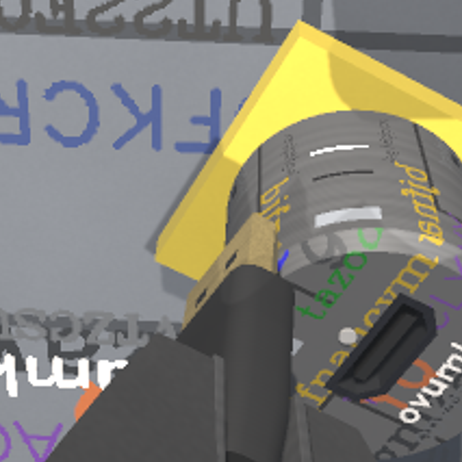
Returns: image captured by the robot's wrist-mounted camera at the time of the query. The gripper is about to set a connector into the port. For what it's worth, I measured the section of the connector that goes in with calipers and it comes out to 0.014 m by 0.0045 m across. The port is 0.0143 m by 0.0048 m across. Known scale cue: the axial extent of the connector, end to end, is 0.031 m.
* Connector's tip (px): (237,262)
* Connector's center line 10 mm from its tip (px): (229,327)
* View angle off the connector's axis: 40°
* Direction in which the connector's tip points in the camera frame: [0.10, -0.50, 0.86]
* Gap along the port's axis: 2.0 mm
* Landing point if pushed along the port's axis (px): (238,251)
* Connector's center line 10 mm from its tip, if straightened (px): (235,324)

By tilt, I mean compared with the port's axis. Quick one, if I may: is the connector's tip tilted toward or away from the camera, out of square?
Toward

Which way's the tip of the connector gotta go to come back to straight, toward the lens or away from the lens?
Away

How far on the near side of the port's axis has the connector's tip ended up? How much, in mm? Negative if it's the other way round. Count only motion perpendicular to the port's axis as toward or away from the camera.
+15.6

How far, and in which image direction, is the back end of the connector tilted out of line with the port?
3° to the left

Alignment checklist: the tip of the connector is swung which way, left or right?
right

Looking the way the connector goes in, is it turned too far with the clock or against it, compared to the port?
With it
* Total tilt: 4°
